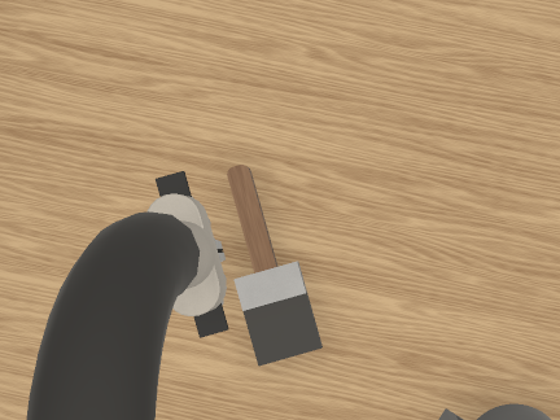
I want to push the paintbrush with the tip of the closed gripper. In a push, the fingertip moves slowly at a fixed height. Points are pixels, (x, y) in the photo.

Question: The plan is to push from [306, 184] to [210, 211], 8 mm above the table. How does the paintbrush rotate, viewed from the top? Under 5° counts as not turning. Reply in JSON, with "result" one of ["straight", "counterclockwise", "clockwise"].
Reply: {"result": "counterclockwise"}
